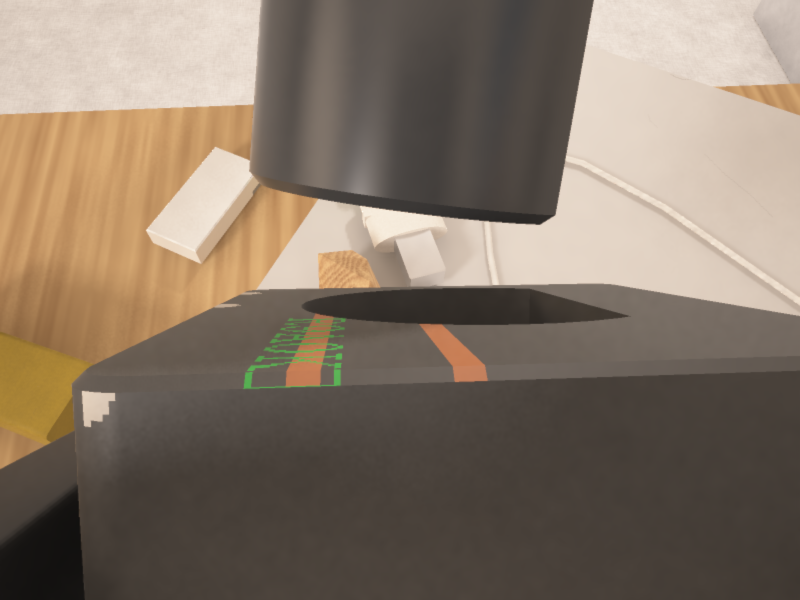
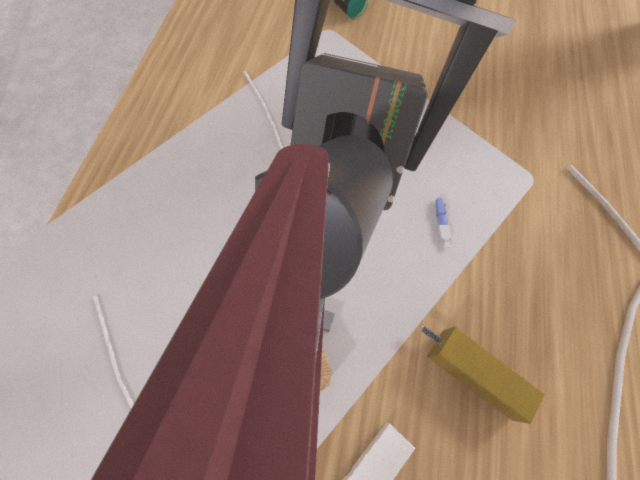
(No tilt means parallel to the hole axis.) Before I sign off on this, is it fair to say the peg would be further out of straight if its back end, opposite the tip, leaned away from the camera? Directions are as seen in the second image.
No
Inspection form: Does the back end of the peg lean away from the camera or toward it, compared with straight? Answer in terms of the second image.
The back end leans 7° toward the camera.
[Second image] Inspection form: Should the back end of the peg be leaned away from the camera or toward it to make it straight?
The back end should be leaned 7° away from the camera.
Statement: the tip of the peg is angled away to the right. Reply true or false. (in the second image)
true
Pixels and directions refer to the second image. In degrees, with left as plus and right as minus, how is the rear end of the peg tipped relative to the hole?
+8°
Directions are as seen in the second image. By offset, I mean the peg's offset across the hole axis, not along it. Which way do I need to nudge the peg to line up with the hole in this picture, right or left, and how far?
Left, 7.2 mm
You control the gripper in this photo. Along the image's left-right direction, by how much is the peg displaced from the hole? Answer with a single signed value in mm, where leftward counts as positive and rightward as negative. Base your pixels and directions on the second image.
-7.2 mm
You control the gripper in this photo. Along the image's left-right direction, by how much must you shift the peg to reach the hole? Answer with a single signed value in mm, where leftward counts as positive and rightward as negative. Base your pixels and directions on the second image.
+7.2 mm
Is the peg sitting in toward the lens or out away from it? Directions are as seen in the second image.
out
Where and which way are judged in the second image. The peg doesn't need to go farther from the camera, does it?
No, it doesn't.
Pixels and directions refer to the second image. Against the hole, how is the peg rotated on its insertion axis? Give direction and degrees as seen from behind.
Anticlockwise 8°
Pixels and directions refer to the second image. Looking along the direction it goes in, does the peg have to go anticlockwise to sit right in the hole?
No
